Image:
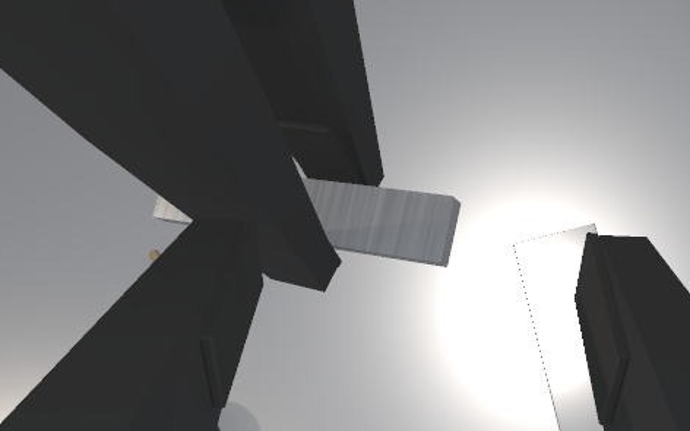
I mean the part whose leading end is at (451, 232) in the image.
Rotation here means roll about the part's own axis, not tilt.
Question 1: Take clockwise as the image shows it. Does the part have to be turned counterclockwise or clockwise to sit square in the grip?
Clockwise
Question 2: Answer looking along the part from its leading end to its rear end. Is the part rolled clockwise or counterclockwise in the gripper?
Counterclockwise
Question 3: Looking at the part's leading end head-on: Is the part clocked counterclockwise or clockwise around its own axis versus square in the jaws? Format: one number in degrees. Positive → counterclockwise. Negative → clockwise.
21.1
